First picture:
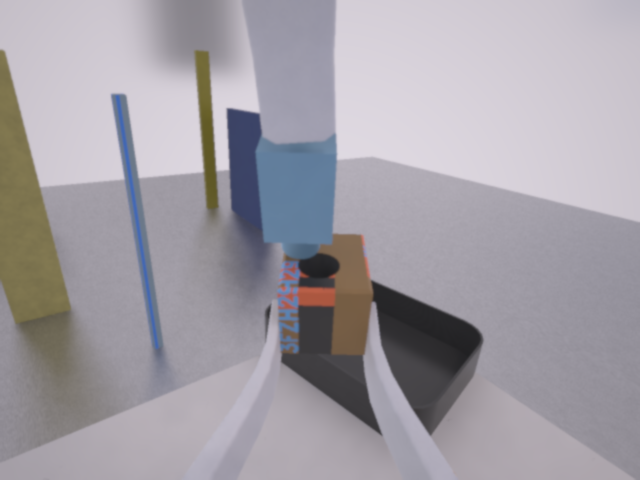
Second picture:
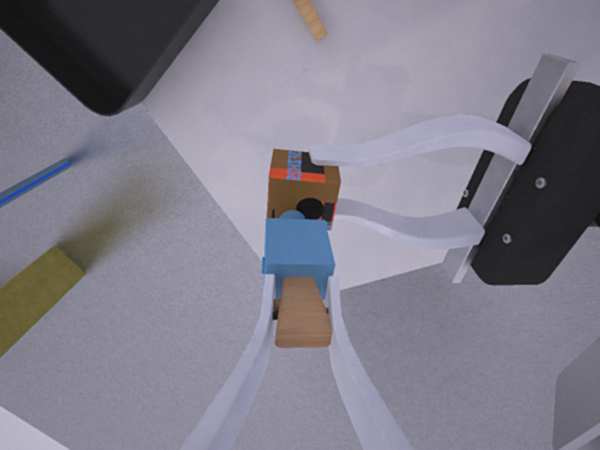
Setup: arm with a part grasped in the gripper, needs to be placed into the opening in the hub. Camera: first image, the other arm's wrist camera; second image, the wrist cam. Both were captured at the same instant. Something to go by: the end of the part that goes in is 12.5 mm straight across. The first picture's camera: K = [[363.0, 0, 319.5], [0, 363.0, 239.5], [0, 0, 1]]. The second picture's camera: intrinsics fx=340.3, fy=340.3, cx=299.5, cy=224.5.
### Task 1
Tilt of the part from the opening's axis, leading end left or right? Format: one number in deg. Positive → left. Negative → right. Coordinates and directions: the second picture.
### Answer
6
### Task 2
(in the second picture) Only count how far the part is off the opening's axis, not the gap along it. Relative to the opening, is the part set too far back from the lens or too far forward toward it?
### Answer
Too far back from the lens, 5 mm.
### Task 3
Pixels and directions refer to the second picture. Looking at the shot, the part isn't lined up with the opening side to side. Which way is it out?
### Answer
Left
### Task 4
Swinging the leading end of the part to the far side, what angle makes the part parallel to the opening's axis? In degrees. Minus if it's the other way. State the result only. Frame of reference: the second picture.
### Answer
0
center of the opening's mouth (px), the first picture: (319, 265)
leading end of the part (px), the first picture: (300, 247)
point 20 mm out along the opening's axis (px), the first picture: (320, 208)
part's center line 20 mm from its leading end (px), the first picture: (300, 194)
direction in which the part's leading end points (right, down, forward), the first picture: [-0.02, 0.78, 0.62]
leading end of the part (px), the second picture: (292, 220)
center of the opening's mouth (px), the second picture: (310, 209)
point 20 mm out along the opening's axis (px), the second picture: (310, 237)
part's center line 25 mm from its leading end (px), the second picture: (295, 257)
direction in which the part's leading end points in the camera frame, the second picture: [-0.08, -0.61, 0.79]
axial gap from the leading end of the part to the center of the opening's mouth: 1 mm
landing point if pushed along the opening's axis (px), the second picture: (292, 218)
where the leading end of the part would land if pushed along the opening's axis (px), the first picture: (300, 250)
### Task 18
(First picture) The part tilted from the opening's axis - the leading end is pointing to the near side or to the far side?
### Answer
far side
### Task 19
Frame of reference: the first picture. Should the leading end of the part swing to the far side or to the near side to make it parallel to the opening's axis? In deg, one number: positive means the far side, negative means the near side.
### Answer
-6
